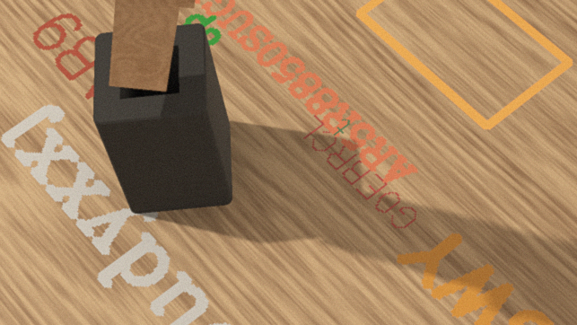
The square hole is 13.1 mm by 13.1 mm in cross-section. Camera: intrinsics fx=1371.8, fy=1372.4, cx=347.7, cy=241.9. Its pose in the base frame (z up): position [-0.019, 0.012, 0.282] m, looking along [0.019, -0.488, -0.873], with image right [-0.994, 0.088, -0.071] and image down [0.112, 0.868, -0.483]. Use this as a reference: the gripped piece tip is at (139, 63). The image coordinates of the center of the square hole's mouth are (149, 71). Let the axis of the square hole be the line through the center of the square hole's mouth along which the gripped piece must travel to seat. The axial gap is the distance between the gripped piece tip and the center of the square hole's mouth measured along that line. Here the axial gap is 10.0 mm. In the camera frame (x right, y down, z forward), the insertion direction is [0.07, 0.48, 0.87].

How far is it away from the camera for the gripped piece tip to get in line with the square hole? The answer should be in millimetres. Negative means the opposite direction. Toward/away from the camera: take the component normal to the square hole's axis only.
5
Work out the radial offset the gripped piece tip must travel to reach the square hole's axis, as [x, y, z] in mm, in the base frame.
[-0.3, -5.0, 0.0]
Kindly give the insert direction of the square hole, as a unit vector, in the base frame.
[0.00, 0.00, -1.00]
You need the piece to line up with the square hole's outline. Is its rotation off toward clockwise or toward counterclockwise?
It's off toward clockwise.
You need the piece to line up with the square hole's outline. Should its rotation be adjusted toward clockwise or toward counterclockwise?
It should be adjusted toward counterclockwise.
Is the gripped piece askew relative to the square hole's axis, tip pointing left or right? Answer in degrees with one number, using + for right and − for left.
-11
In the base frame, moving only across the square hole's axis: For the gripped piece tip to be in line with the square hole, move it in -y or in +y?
-y
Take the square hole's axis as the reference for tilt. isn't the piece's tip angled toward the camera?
no
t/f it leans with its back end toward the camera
true
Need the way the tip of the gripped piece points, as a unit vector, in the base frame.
[0.25, -0.18, -0.95]
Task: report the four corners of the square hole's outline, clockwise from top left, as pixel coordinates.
(120, 51), (178, 45), (179, 93), (119, 99)
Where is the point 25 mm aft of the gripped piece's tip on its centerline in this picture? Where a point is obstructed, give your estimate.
(146, 5)
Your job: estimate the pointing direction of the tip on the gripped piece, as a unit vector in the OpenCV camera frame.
[-0.19, 0.33, 0.92]
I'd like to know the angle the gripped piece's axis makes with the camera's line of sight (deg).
27°
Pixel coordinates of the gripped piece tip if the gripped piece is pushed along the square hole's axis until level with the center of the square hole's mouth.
(148, 90)
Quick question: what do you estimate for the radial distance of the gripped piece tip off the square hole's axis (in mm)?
5 mm
